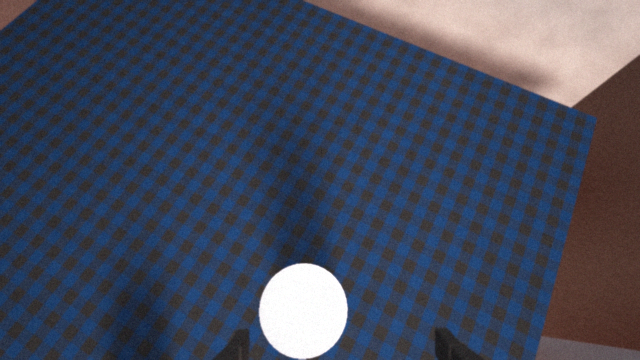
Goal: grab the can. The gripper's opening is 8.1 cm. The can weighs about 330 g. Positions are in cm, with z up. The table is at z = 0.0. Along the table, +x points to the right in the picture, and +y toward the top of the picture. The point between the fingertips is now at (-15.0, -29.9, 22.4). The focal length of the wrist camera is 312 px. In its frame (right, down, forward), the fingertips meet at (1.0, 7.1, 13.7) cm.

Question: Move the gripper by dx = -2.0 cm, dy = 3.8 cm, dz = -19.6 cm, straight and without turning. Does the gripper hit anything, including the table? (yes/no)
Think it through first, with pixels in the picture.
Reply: Path of the gripper's tip: (342, 342) to (310, 280)
Height above the table: 22.4 cm to 2.8 cm
After 10.3 cm, a finger hits the can at (260, 306).
Answer: yes

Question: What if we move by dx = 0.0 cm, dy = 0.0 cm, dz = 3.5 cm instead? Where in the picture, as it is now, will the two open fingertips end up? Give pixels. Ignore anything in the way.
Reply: (228, 355) and (470, 353)

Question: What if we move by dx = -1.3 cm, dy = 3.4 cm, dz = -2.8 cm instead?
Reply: (242, 268) and (387, 267)
